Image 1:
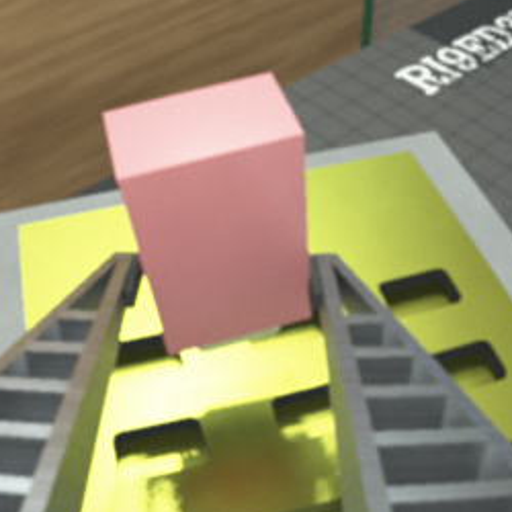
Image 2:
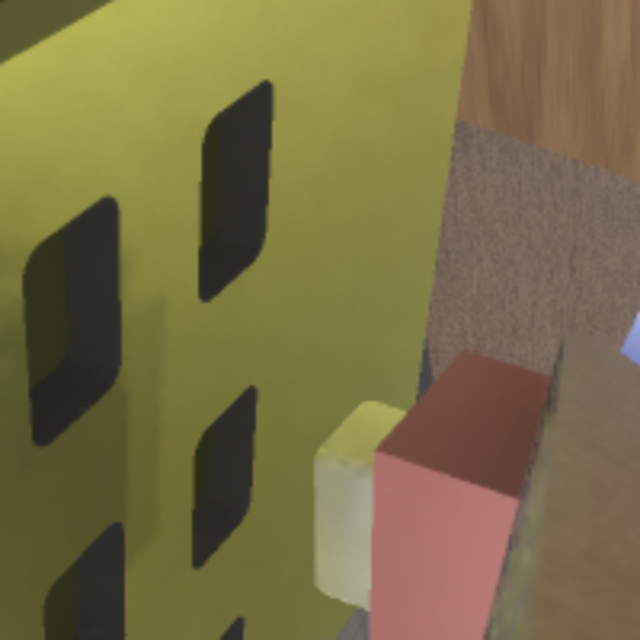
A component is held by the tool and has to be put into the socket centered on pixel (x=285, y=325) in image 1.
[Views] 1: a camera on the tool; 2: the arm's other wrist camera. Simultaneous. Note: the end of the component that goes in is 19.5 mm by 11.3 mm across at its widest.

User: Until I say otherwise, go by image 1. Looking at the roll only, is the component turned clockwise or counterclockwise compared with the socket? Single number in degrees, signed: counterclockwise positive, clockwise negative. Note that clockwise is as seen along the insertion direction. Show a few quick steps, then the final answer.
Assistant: Across its leading end, its midline runs from (195, 336) to (271, 315)
Matched to the socket, that would run from (195, 336) to (271, 315)
So it's rolled about 0°
So: 0
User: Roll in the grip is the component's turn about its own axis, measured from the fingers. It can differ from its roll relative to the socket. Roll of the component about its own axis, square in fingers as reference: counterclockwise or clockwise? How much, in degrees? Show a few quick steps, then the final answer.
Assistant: Across its leading end, its midline runs from (195, 336) to (271, 315)
Square in the fingers, that would run from (194, 327) to (273, 324)
So it's rolled about 16° counterclockwise
So: Counterclockwise, 16°
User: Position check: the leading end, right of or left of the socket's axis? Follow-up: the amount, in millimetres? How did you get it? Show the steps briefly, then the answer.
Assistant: Leading end at (233, 326), socket at (285, 325)
Gap along the axis ≈ 20.8 mm
Pushed straight in, it lands at (235, 376)
Its miss has a component of 49.7 px left
Scale that way ≈ 3.84 px/mm
Offset = 49.7 / 3.84 = 12.9 mm
So: Left, 12.9 mm
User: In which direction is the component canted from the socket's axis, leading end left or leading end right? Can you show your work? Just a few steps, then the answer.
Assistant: Leading end at (233, 326)
50 mm back along its center line: (206, 165)
If it were straight, that would be at (227, 156)
The difference has a component of 20.1 px left
At about 5.43 px/mm, that's 20.1 / 5.43 = 3.7 mm
Its back end leans asin(3.7 / 50) = 4° that way, so its leading end points right
So: Right
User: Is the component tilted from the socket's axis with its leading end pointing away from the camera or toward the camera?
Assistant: Away
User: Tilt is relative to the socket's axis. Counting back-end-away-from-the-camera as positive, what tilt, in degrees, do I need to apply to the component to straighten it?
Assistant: 3 degrees
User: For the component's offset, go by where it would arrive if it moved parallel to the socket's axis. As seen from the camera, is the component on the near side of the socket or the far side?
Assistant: near
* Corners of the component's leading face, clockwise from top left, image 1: (190, 318), (265, 298), (278, 333), (200, 354)
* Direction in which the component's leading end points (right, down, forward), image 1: [0.10, 0.71, 0.70]
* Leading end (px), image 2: (340, 495)
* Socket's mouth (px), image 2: (224, 478)
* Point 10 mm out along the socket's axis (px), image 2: (297, 509)
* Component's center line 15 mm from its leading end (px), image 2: (470, 541)
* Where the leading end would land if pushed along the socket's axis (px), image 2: (167, 425)
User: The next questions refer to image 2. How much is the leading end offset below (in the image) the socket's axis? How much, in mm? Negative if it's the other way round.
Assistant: -3.2
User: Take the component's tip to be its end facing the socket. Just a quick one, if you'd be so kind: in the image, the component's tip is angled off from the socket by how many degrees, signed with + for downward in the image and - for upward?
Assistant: +2°
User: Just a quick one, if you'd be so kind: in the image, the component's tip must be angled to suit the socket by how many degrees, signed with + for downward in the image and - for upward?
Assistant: -2°
